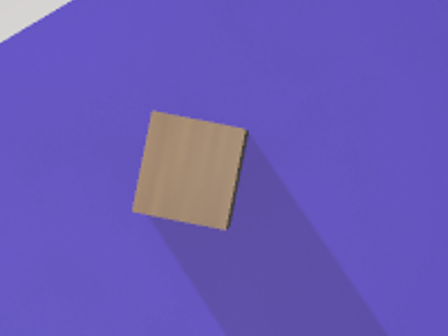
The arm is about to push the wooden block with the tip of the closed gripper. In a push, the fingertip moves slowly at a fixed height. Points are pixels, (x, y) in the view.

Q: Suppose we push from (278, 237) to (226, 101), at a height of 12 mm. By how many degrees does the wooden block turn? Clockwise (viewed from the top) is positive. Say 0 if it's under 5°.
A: -29

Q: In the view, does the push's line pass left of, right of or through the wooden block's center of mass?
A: Right of it

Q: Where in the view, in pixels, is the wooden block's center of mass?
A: (192, 170)
